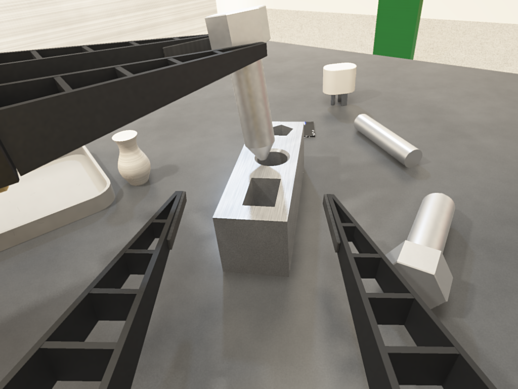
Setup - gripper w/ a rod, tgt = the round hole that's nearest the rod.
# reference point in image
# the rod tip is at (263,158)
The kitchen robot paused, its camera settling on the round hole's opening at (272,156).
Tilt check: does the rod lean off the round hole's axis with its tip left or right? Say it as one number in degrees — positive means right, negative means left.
+5.7
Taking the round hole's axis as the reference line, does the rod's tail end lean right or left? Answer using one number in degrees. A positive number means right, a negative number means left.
-5.7
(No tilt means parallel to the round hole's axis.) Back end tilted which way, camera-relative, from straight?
Away from the camera.
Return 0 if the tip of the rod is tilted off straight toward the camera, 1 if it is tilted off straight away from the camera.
0
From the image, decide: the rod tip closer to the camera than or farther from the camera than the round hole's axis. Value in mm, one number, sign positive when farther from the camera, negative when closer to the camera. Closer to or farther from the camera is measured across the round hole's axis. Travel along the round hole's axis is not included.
-7.3
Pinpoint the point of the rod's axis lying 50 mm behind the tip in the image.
(248,79)
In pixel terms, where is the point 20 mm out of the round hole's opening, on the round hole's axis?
(270,129)
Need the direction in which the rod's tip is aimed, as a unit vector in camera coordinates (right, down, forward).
[0.17, 0.86, 0.49]
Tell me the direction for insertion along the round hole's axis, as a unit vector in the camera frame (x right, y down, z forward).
[0.07, 0.81, 0.58]
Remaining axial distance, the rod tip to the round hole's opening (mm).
3.2 mm
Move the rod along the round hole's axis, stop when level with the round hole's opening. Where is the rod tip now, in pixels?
(263,163)
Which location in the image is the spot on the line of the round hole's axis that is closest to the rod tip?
(271,152)
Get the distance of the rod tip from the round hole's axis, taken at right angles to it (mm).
9.5 mm
